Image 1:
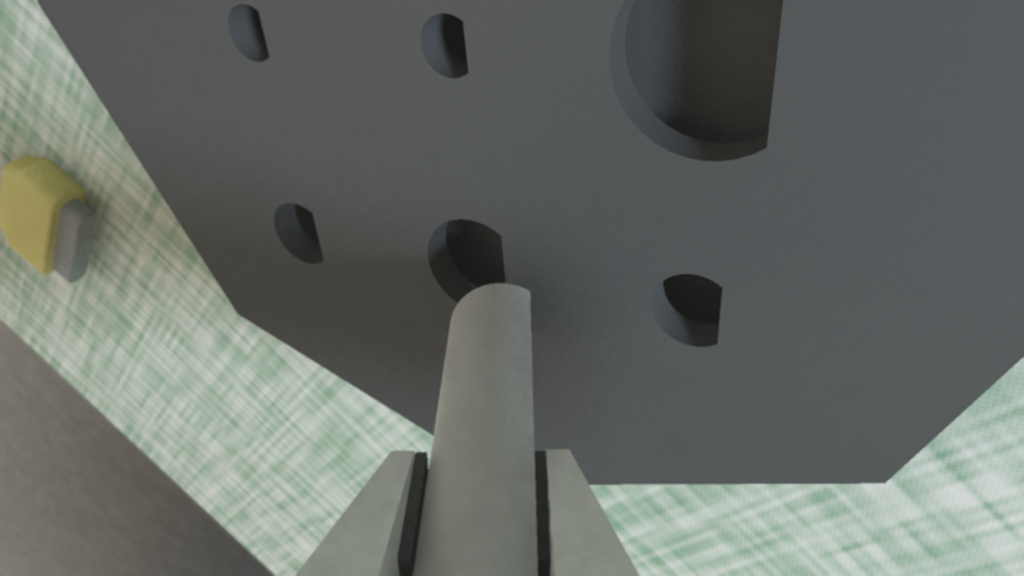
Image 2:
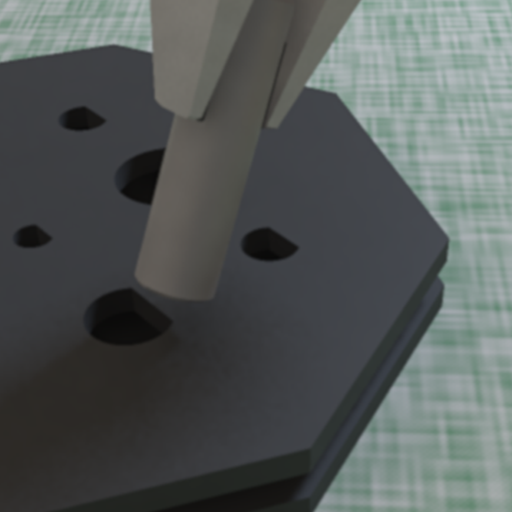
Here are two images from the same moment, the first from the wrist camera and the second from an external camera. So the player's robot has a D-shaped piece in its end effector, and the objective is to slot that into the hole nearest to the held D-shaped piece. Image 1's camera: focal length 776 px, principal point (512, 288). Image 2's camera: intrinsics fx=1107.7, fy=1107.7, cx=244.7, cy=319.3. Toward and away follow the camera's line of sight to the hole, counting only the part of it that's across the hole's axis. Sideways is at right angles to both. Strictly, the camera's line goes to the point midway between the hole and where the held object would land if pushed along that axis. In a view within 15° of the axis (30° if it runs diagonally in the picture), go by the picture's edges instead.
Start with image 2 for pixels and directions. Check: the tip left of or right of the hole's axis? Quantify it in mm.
Right, 10.6 mm

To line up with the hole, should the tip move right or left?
Left

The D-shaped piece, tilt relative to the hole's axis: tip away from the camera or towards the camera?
Towards

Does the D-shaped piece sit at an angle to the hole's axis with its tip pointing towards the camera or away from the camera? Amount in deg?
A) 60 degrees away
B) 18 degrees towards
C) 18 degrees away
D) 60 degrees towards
B

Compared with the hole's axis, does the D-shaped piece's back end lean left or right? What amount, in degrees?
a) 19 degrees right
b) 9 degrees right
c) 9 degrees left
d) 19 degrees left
a

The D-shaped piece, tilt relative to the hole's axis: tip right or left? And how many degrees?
Left, 19 degrees
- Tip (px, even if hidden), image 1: (501, 324)
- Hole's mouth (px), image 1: (474, 268)
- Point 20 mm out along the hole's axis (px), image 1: (418, 327)
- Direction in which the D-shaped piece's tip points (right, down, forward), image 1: [0.01, -0.48, 0.88]
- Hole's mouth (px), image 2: (129, 315)
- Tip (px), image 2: (174, 288)
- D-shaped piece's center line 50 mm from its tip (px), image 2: (233, 64)
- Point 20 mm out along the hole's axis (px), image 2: (120, 242)
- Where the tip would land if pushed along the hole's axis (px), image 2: (176, 312)
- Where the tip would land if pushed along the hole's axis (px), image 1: (518, 304)
